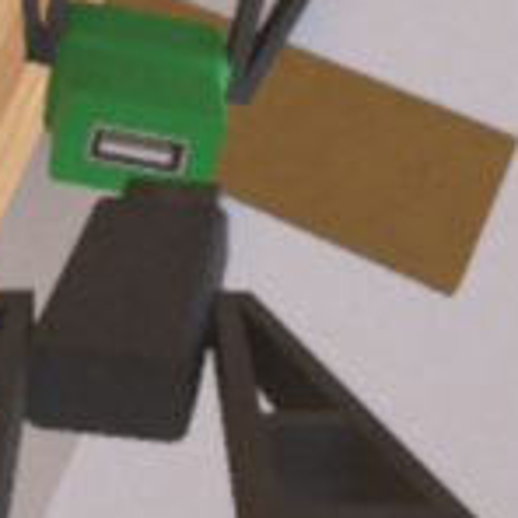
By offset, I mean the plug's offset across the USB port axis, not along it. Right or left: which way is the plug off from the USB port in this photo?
It's off to the right.

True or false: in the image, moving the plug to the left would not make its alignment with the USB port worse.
True

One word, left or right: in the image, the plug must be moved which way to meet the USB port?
left

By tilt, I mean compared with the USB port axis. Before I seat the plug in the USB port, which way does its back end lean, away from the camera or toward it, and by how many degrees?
Toward the camera, by 12 degrees.

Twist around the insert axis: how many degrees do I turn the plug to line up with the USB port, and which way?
13°, clockwise

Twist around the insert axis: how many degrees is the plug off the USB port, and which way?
13°, counterclockwise

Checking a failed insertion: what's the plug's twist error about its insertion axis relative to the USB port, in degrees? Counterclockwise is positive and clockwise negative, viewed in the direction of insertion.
13°

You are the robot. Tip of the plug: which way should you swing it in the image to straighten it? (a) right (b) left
b
